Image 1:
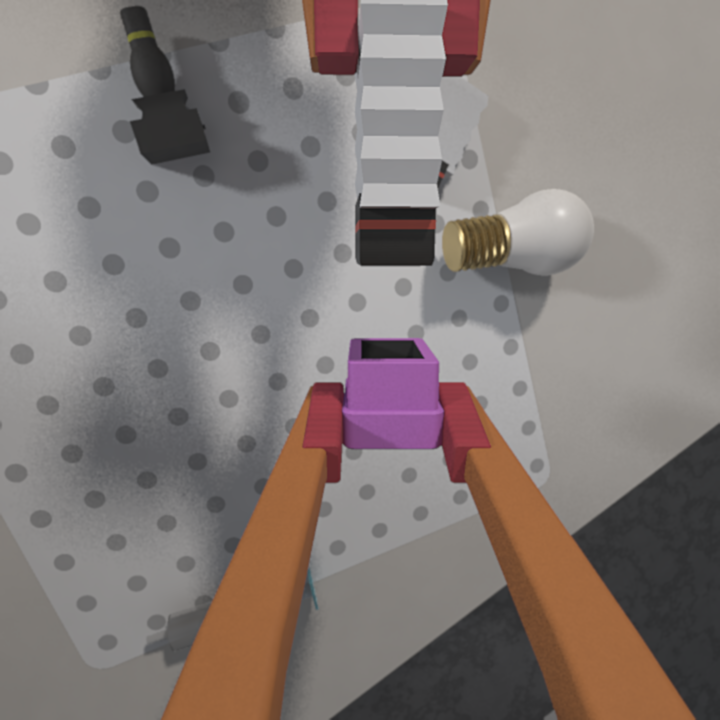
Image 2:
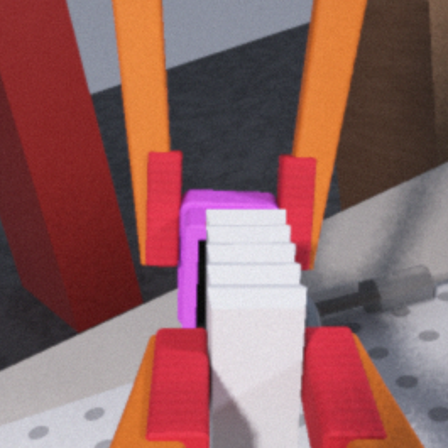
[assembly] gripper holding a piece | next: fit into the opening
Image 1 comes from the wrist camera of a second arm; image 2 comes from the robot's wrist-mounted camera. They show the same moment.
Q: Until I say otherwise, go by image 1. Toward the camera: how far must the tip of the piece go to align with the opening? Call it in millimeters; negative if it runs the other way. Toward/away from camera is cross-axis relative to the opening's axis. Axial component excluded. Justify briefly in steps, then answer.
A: Image 1: tip at (390, 264), opening at (389, 348)
Image 2: tip at (242, 265), opening at (228, 289)
Let g be the gap along the axis, d the offset away from image 1's camera, and s the offset to the right in image 1
s ≈ -0.2 mm
In image 1 it looks 20.7 mm out along the axis: 0.98 g + 0.2 d = 20.7
In image 2 it looks -5.2 mm out along the axis: 0.45 g + 0.88 d - 0.16 s = -5.2
Solving: g = 24.9 mm, d = -18.7 mm
Answer: -18.7

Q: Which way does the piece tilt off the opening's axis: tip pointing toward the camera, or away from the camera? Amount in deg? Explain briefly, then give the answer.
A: If it were straight, the piece would be seen about 89° from end-on
It's seen about 89° from end-on
Its rear end leans 89 - 89 = 0°
Answer: 0°

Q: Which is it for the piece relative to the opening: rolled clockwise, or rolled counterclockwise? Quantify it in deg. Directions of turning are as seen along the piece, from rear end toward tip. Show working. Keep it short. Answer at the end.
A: Across its tip, its midline runs from (358, 264) to (421, 264)
Matched to the opening, that would run from (358, 264) to (422, 264)
So it's rolled about 2° counterclockwise
Answer: 2° counterclockwise

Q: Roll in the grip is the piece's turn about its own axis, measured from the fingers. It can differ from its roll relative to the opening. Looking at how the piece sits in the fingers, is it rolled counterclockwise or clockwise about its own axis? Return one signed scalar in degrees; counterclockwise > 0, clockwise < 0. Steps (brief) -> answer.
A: Across its tip, its midline runs from (358, 264) to (421, 264)
Square in the fingers, that would run from (358, 264) to (421, 264)
So it's rolled about 0°
Answer: 0
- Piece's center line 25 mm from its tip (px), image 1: (391, 156)
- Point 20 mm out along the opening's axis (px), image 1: (390, 280)
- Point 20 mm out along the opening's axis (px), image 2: (230, 326)
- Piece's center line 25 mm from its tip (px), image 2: (247, 318)
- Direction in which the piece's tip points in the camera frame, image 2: [-0.01, -0.44, 0.90]
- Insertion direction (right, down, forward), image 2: [-0.01, -0.44, 0.90]
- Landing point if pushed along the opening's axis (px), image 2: (237, 224)
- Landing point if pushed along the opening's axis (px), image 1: (389, 362)
